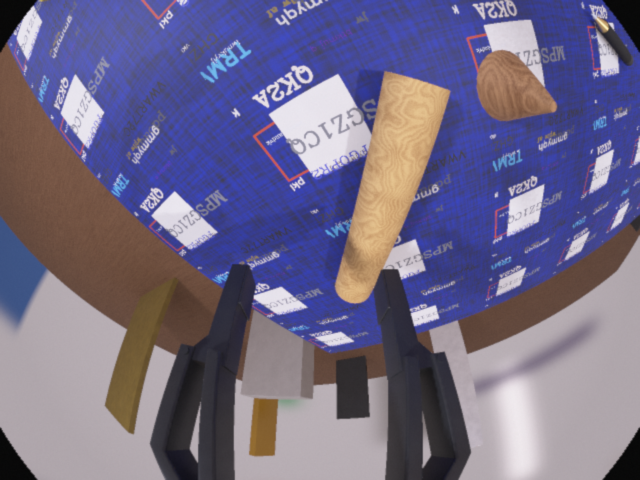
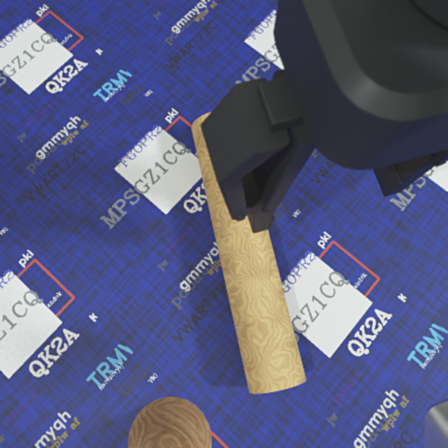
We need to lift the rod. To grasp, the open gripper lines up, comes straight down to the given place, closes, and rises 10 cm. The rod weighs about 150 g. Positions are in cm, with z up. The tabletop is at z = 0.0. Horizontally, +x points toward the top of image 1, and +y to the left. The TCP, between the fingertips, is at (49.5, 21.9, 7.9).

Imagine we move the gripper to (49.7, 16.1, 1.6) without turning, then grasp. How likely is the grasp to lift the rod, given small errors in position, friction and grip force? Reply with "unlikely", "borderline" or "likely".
likely

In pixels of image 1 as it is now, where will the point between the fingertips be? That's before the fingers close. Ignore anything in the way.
(391, 210)

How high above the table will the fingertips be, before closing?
1.6 cm

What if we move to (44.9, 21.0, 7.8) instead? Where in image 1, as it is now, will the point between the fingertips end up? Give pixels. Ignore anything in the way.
(328, 313)

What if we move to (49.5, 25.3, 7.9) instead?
(257, 277)

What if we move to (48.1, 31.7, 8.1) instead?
(178, 285)

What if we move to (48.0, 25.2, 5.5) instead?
(269, 263)
